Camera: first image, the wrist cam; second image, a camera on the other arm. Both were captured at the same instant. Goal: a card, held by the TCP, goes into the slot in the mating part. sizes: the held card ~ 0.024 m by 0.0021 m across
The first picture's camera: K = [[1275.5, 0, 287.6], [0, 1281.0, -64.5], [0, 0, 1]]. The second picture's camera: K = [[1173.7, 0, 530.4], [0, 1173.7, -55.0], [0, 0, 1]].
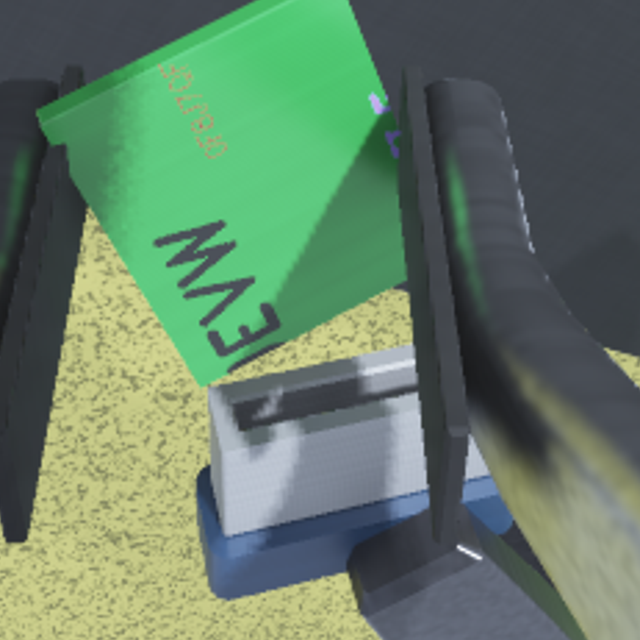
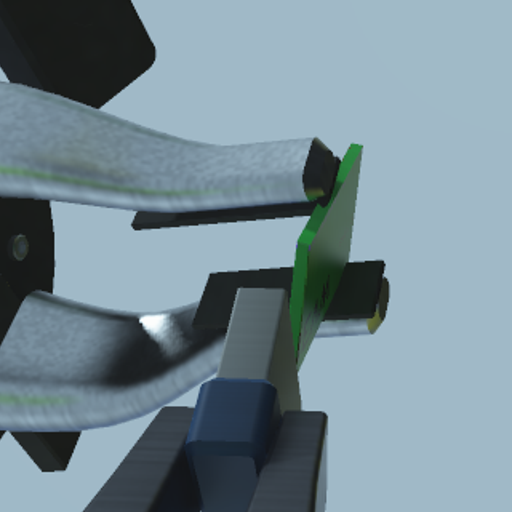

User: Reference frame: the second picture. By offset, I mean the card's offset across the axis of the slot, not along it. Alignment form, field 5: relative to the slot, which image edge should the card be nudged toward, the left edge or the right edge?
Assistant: Left edge
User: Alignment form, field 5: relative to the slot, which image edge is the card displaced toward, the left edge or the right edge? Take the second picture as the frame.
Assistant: Right edge
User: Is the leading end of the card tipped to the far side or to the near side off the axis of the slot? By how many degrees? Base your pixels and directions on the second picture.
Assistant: 17 degrees to the near side
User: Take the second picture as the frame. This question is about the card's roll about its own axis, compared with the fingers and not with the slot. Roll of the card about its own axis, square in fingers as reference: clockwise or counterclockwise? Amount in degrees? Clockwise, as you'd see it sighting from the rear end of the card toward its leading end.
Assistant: 19 degrees counterclockwise
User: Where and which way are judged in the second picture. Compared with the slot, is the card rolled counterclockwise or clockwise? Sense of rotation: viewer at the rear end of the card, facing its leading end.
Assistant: counterclockwise
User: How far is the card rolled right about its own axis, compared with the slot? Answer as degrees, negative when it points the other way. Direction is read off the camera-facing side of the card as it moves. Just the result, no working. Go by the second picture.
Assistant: 5
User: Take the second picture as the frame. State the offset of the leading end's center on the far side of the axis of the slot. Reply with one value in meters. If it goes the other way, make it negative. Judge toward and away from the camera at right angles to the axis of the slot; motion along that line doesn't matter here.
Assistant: 0.0038
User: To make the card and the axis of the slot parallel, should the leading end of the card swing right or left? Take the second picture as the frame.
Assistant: right
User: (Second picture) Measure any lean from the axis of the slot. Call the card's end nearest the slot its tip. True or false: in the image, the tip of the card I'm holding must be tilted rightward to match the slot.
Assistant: True
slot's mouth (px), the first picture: (368,386)
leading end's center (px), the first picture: (323,315)
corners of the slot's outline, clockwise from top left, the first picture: (232,401), (489,346), (500,371), (238,428)
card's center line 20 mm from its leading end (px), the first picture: (243,155)
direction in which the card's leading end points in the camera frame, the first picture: [0.33, 0.78, 0.54]
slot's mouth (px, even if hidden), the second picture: (271,350)
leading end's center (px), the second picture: (295,311)
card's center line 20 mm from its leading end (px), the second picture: (331,240)
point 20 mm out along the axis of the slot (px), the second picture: (295,238)
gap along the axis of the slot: 0.0096 m
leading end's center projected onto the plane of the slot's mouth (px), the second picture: (284,368)
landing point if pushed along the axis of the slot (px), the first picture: (319,381)
